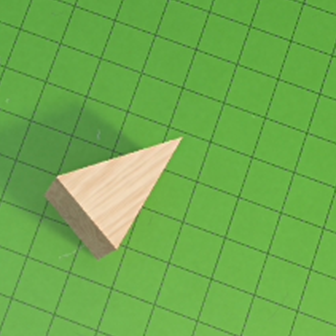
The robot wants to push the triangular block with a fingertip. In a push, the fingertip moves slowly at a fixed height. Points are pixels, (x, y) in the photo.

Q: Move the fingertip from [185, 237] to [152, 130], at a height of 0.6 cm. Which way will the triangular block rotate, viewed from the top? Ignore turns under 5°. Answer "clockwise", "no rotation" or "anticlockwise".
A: anticlockwise

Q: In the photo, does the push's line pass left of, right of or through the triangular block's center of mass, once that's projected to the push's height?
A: Right of it

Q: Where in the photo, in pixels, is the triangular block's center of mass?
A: [108, 196]

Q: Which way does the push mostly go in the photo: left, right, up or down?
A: up
